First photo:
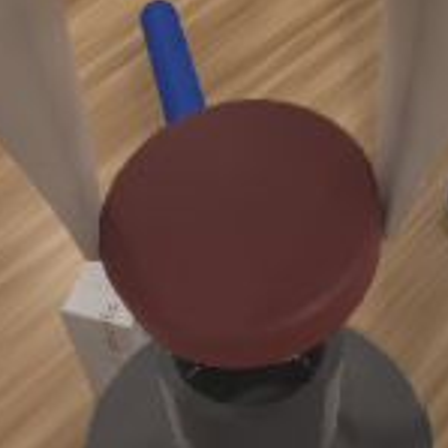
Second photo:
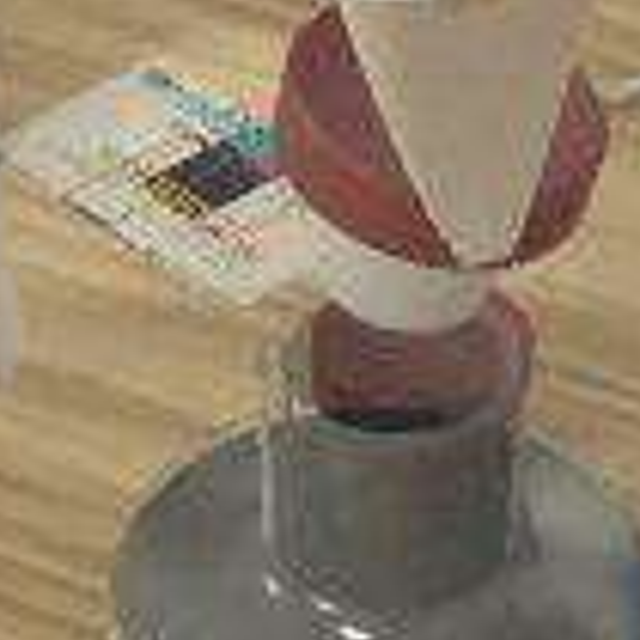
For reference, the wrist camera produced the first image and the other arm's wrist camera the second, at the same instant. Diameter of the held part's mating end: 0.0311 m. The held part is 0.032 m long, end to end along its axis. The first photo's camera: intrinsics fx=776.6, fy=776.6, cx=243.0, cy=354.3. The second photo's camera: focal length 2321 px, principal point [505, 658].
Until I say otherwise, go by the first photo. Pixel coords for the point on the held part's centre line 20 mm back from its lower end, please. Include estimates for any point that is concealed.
[247, 248]
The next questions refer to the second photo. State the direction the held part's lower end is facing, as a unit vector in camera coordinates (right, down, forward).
[-0.25, 0.60, 0.76]
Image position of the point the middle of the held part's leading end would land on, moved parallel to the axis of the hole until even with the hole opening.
[396, 341]
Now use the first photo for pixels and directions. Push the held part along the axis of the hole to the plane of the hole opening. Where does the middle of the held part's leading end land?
[268, 343]
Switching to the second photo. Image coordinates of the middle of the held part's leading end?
[398, 269]
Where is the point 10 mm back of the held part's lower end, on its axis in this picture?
[414, 216]
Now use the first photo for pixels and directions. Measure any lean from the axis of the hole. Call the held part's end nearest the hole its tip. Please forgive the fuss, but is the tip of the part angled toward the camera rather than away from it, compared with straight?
No
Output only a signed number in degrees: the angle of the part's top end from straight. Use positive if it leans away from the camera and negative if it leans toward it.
-9
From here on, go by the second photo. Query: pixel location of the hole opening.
[393, 360]
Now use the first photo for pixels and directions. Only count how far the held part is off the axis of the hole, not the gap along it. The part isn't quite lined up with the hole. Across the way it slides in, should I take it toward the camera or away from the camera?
away
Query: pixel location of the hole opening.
[248, 338]
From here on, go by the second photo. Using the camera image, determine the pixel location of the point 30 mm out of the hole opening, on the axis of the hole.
[398, 185]
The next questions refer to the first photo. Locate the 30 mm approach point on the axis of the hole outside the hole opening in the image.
[240, 236]
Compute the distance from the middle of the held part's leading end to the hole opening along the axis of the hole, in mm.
13
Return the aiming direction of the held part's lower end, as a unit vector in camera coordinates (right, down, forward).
[0.19, 0.40, 0.90]
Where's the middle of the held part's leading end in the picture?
[266, 304]
